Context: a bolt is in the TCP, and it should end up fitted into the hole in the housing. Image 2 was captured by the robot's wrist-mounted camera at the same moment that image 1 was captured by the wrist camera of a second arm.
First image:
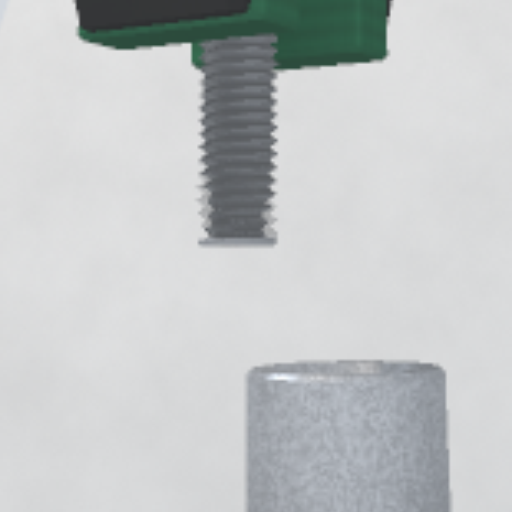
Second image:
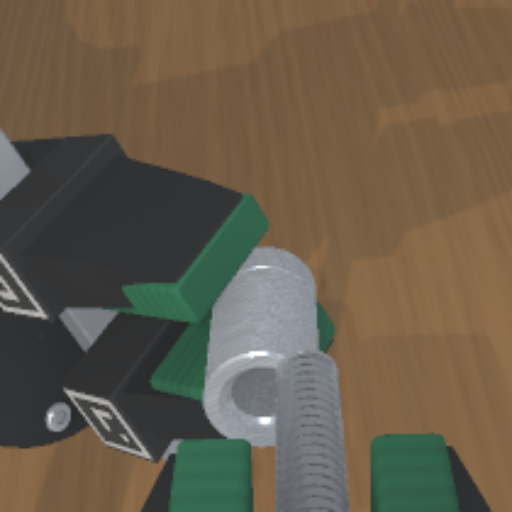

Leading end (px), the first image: (237, 245)
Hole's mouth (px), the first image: (345, 367)
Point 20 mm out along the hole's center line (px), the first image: (341, 127)
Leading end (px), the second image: (307, 372)
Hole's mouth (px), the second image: (262, 402)
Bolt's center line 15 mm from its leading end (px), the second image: (311, 477)
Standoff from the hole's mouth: 10 mm
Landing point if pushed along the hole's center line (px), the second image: (305, 315)
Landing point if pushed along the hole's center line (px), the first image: (236, 358)

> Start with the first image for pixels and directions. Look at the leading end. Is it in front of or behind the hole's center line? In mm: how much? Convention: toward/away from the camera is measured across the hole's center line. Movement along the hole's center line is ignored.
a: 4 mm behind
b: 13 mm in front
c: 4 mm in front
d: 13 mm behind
d

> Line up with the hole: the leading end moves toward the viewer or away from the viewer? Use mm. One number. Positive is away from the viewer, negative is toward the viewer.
-13

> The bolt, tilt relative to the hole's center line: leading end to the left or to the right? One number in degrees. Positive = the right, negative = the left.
0.0

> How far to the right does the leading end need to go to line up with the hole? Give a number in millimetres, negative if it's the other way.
10

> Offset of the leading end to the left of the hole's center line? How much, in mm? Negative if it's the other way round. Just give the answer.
10

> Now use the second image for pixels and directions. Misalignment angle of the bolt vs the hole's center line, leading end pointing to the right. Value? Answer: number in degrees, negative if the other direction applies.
0.0
